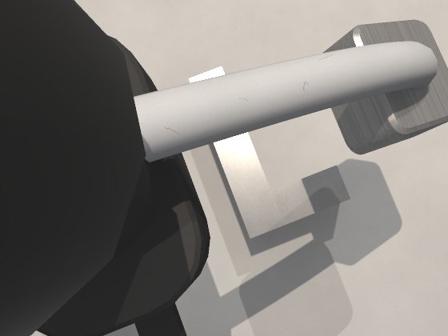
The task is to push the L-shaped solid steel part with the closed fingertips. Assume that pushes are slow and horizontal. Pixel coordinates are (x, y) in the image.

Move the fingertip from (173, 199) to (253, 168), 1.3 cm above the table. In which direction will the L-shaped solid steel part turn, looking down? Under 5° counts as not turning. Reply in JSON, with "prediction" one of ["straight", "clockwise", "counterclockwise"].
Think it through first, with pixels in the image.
In the image, it goes mostly right.
The center of mass is at (256, 166).
The push's line passes through the center of mass.
Pushing right, through the center of mass, slides it with almost no turn.
Answer: {"prediction": "straight"}
